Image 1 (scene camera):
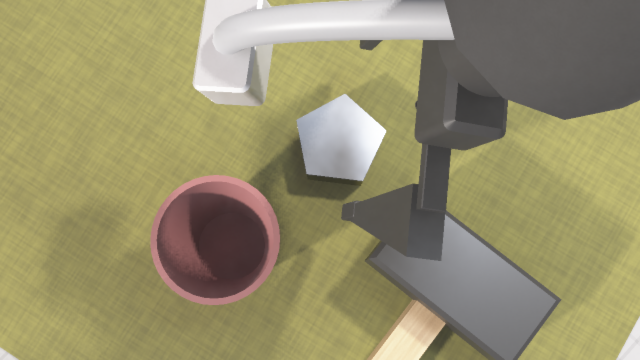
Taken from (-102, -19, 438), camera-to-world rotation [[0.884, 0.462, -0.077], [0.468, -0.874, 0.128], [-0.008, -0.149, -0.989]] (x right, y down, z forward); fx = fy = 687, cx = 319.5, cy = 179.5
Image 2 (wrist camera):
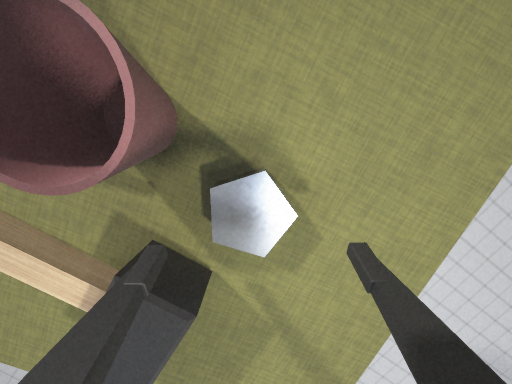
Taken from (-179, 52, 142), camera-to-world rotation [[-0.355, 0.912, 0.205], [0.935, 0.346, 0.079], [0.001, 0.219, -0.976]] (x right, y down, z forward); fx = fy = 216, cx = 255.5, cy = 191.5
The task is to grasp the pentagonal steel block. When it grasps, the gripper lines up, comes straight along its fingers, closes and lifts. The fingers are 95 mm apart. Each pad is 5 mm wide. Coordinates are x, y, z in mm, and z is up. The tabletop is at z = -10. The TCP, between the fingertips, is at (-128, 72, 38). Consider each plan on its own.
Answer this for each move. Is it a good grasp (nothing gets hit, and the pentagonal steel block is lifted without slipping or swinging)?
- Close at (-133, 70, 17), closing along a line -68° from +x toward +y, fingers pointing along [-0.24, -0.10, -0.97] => No.
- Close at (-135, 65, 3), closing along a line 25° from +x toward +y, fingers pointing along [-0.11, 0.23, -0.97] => Yes.
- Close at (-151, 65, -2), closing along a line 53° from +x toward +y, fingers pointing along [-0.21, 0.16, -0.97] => No.
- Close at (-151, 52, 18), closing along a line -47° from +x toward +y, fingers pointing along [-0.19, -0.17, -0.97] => No.
